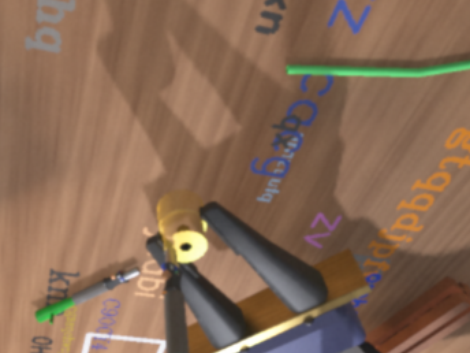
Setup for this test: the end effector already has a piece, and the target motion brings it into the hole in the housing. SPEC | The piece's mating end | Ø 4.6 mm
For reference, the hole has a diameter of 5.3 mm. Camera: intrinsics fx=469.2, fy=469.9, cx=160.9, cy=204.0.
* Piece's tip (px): [170, 251]
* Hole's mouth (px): [185, 247]
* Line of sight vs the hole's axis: 45.6 degrees
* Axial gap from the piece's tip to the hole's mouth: 0.002 m
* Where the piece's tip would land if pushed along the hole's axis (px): [170, 248]
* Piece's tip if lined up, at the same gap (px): [186, 250]
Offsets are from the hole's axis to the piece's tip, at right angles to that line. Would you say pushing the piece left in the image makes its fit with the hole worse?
Yes
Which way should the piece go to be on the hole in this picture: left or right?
right
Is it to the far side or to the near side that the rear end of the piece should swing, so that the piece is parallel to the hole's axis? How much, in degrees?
Far side, 1.4 degrees
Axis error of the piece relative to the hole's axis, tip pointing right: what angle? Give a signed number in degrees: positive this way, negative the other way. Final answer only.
1.5
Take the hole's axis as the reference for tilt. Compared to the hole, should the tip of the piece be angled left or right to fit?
Left.
